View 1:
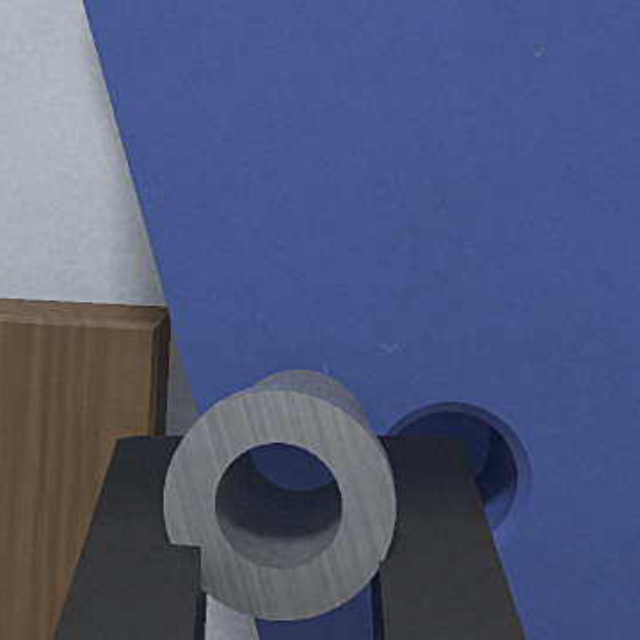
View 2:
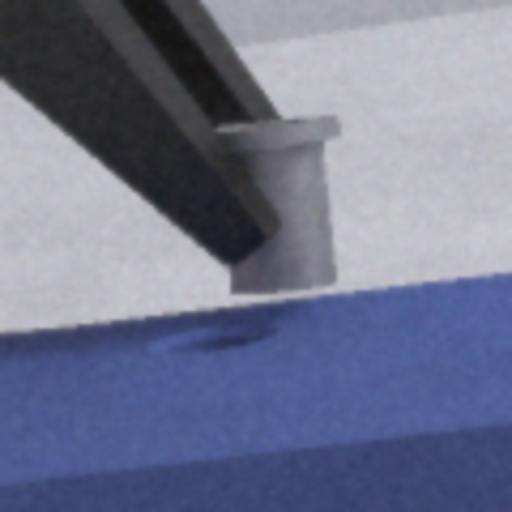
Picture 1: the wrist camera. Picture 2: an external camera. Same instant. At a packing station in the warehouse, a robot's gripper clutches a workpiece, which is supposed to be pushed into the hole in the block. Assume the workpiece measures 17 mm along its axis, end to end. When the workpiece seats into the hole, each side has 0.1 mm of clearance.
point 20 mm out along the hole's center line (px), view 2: (188, 145)
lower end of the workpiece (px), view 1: (299, 439)
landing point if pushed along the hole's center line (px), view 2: (287, 311)
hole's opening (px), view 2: (214, 338)
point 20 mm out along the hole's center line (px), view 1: (493, 574)
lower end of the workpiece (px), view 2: (284, 287)

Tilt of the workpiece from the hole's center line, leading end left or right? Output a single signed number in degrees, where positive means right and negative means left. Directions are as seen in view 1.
+5

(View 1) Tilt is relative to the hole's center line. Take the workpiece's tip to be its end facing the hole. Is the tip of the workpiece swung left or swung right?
It's swung right.
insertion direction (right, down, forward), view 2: [0.14, 0.97, 0.18]
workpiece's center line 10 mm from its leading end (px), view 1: (288, 475)
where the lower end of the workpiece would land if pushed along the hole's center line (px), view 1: (299, 431)
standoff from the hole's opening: 2.5 mm

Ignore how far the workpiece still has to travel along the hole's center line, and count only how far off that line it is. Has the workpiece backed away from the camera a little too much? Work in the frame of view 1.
No

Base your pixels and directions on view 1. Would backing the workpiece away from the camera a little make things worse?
No
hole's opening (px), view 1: (450, 483)
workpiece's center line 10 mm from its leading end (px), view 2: (274, 191)
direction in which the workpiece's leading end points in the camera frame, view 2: [0.11, 0.99, 0.10]
